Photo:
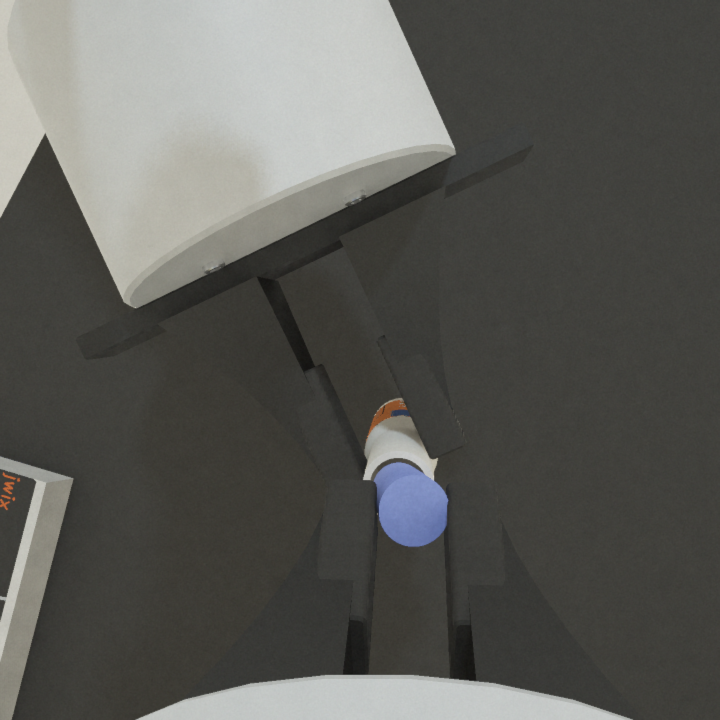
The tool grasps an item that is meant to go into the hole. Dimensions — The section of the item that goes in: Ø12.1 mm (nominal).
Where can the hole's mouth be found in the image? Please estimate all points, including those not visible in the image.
x=398, y=486

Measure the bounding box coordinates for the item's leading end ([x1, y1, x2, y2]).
[372, 462, 424, 514]

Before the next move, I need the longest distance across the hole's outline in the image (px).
58 px

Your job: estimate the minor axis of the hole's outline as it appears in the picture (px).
56 px

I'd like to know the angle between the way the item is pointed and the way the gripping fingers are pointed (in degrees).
34.4°

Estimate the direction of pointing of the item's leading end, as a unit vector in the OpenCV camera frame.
[-0.07, 0.01, 1.00]

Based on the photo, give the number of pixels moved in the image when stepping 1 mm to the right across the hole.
4.7

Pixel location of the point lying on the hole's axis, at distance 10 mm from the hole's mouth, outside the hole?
x=397, y=500

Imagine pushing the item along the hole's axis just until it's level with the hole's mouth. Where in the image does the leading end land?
x=398, y=486

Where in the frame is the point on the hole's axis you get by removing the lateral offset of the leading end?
x=398, y=488

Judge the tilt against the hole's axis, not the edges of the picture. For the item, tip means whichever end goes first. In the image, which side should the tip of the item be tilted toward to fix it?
Right

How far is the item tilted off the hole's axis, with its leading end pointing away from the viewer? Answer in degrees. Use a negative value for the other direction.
+7.5

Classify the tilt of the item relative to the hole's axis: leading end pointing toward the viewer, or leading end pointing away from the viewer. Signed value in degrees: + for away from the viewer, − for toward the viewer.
+7.5

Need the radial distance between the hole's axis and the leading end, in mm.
0.0 mm
